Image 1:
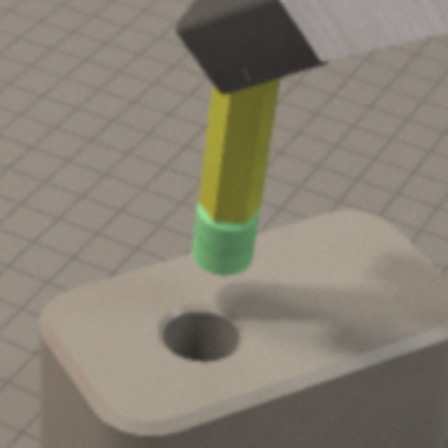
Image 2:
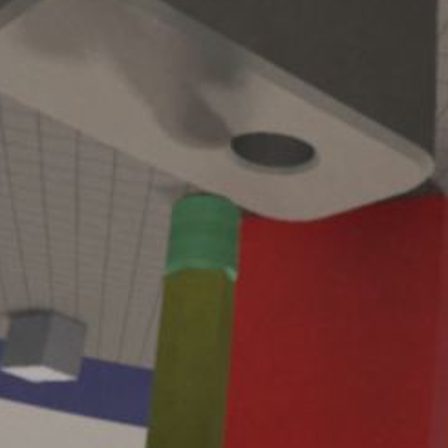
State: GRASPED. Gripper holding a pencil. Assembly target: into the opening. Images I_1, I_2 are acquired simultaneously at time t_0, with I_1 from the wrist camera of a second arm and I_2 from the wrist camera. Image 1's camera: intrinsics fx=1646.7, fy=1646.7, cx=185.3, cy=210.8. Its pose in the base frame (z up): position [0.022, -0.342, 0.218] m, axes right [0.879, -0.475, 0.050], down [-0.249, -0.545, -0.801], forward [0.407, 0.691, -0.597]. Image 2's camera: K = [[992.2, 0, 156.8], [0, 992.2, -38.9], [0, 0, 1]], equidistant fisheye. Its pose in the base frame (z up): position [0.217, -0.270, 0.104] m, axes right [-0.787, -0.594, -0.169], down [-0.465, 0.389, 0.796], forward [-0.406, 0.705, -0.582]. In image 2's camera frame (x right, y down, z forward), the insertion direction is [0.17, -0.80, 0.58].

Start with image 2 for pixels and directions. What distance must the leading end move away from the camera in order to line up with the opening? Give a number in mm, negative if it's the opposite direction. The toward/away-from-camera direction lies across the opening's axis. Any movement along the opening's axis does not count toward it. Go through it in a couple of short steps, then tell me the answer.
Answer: Image 2: leading end at [206, 204], opening at [271, 154]
Image 1: leading end at [222, 258], opening at [201, 332]
Let g be the gap along the axis, d the offset away from image 2's camera, and s the offset to the right in image 2
s ≈ -8.5 mm
In image 2 it looks 8.6 mm out along the axis: 0.9 g + 0.43 d + 0.01 s = 8.6
In image 1 it looks 2.5 mm across the axis (right is positive): -0.94 d - 0.35 s = 2.5
Solving: g = 9.4 mm, d = 0.5 mm
Answer: -0.5

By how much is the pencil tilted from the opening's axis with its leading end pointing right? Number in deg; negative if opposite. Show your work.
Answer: Leading end at [206, 204]
30 mm back along its center line: [188, 401]
If it were straight, that would be at [173, 402]
The difference has a component of 15.2 px right
At about 7.45 px/mm, that's 15.2 / 7.45 = 2.0 mm
Its rear end leans asin(2.0 / 30) = 4° that way, so its leading end points left
Answer: -4

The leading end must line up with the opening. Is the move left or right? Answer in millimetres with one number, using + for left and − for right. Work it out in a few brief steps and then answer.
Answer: Leading end at [206, 204], opening at [271, 154]
Gap along the axis ≈ 9.4 mm
Pushed straight in, it lands at [215, 148]
Its miss has a component of 56.4 px left
Scale that way ≈ 6.63 px/mm
Offset = 56.4 / 6.63 = 8.5 mm
Answer: -8.5

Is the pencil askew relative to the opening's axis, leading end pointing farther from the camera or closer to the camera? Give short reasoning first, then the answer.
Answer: If it were straight, the pencil would be seen about 68° from end-on
It's seen about 64° from end-on
Its rear end leans 68 - 64 = 4° closer to the camera, so its leading end points farther from the camera
Answer: farther
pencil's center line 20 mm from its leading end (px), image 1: [234, 167]
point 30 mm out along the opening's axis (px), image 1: [212, 185]
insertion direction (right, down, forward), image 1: [-0.05, 0.80, 0.60]
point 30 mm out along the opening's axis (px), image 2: [245, 346]
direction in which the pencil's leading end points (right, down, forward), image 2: [0.10, -0.76, 0.64]
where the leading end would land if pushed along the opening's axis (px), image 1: [218, 302]
